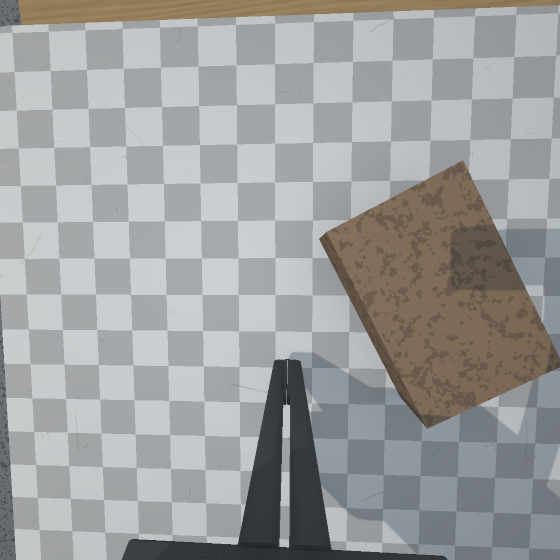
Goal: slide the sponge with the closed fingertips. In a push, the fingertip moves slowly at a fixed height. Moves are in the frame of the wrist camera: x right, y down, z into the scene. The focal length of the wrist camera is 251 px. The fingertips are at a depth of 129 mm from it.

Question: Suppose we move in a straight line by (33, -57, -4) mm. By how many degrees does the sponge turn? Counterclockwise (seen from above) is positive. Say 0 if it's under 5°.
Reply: -16

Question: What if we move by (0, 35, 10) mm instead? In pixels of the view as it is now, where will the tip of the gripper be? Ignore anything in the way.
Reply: (286, 420)

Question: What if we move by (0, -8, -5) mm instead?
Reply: (287, 351)

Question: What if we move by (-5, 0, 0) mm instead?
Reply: (277, 363)
